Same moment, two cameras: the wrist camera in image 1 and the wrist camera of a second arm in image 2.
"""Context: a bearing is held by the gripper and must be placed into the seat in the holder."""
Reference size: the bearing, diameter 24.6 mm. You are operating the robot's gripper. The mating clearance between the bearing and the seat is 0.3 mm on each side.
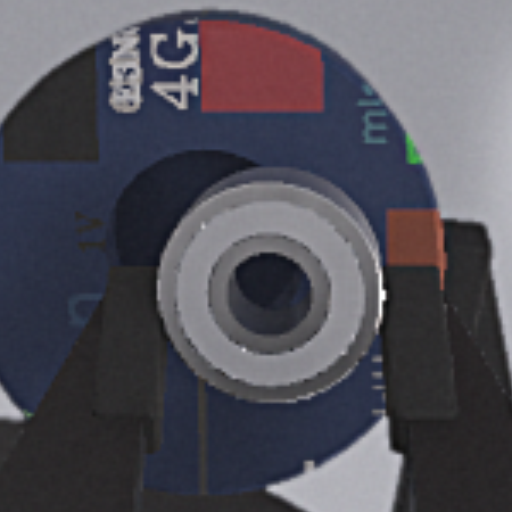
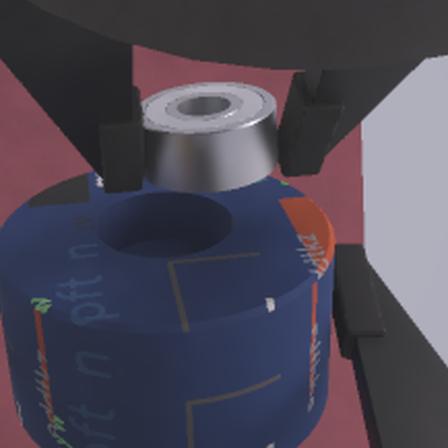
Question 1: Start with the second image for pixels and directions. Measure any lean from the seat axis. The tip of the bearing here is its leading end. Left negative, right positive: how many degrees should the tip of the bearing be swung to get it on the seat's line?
-3.3°
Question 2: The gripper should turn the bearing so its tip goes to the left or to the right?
So the tip goes to the left.
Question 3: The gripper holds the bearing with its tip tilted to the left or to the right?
The tip is tilted to the right.
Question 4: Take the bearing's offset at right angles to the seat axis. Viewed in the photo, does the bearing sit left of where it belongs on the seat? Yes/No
No
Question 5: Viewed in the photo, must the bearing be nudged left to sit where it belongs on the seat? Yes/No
Yes
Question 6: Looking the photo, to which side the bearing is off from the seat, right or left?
Right
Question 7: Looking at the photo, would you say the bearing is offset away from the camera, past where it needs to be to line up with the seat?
Yes
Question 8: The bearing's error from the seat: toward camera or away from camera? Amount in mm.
Away from camera, 1.1 mm.
